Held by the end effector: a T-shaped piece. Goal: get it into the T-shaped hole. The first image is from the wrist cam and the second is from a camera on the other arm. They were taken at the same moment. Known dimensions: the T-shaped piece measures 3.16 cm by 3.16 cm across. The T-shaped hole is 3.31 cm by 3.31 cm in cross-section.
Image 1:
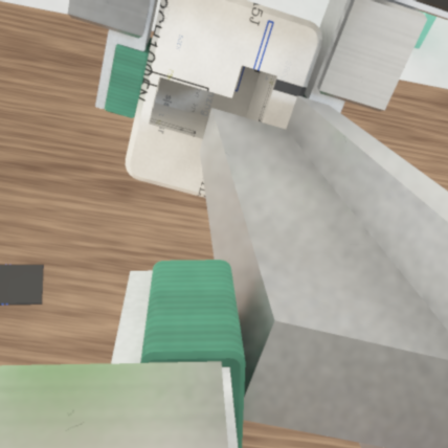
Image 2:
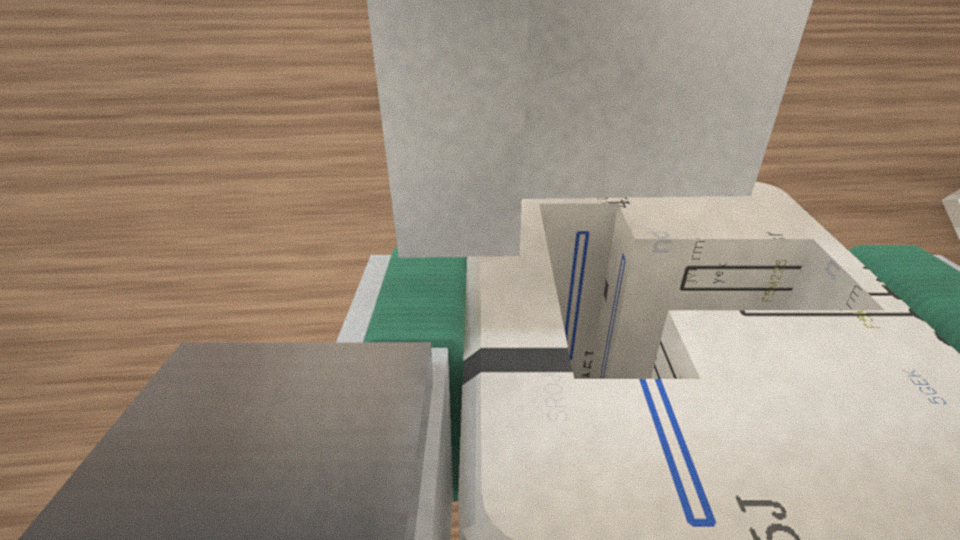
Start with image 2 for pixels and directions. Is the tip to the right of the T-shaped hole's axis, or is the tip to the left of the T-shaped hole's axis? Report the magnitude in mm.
15 mm left
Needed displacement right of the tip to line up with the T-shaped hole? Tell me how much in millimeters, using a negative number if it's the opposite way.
15
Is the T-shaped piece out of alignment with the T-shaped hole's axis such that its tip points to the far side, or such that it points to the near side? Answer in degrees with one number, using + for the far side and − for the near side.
1
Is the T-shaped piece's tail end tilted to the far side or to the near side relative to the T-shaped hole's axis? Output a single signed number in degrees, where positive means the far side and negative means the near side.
-1
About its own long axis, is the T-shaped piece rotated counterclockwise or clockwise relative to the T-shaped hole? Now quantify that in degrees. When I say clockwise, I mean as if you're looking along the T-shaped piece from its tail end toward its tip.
0 degrees
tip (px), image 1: (258, 144)
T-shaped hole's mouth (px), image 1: (207, 116)
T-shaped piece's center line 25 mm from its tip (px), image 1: (271, 168)
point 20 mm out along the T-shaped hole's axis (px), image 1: (209, 131)
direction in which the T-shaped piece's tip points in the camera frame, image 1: [-0.04, -0.46, 0.89]
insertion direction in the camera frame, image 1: [-0.02, -0.47, 0.88]
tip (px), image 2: (571, 169)
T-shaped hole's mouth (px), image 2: (699, 271)
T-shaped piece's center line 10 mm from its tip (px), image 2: (580, 69)
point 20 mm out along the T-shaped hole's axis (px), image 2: (750, 91)
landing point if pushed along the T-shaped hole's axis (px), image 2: (561, 263)
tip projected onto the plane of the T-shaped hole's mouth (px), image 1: (254, 135)
